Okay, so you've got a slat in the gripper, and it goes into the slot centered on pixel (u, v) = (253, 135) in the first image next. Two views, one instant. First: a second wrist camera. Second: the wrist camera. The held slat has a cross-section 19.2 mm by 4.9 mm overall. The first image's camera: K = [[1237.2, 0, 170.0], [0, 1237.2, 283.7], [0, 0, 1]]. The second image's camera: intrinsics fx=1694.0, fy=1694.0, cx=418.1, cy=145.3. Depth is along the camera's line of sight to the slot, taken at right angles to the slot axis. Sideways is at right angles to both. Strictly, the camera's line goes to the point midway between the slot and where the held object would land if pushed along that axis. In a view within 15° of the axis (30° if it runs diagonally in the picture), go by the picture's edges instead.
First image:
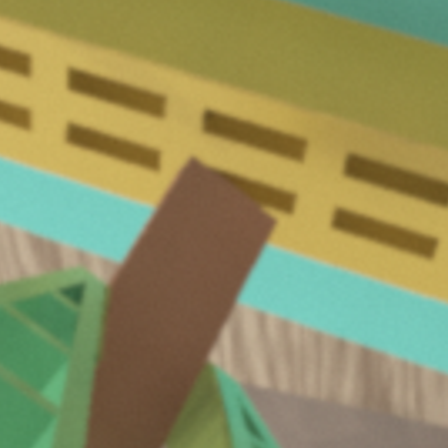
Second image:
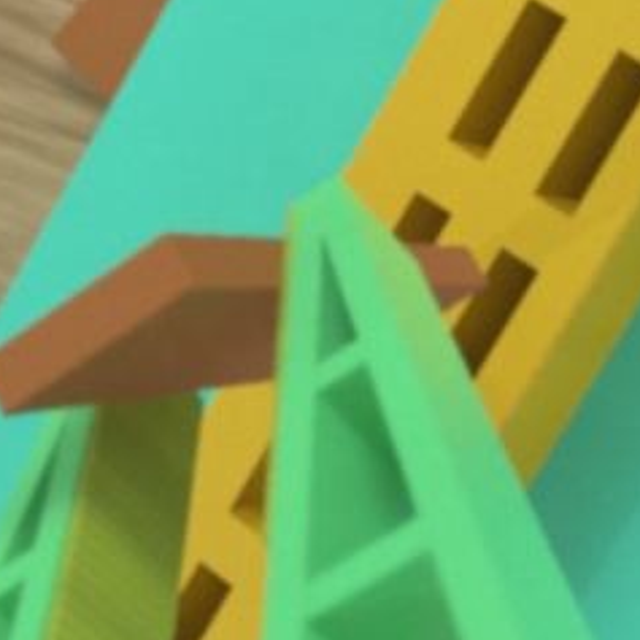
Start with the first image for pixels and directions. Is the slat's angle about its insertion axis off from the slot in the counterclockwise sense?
No.
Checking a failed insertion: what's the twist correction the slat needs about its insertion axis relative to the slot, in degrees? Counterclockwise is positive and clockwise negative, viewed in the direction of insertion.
27°
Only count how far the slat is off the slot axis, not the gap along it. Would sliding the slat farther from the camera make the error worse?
Yes
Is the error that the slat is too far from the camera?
Yes
